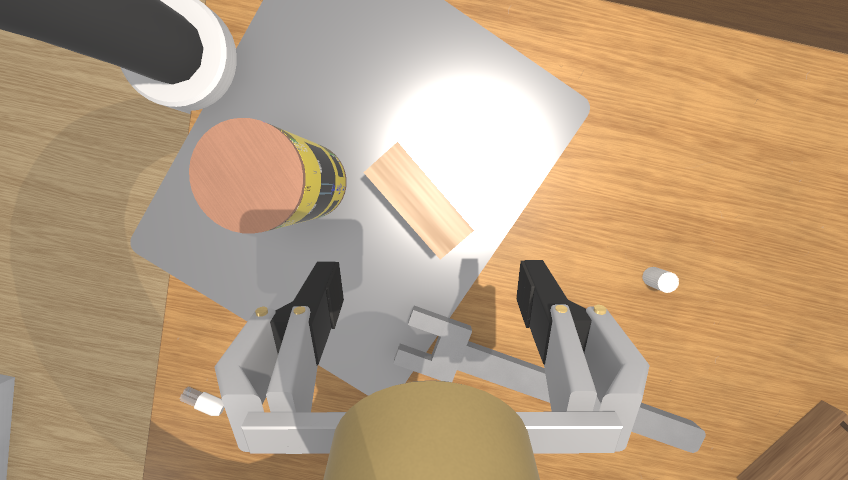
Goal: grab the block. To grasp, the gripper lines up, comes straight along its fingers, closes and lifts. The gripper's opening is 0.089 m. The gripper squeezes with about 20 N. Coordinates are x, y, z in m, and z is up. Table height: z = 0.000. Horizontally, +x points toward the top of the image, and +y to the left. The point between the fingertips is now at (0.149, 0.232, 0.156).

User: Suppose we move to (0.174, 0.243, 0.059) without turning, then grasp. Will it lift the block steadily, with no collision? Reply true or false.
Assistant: false

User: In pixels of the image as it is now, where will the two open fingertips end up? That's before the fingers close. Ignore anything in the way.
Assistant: (355, 218) and (475, 217)

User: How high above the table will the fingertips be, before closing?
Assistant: 0.059 m
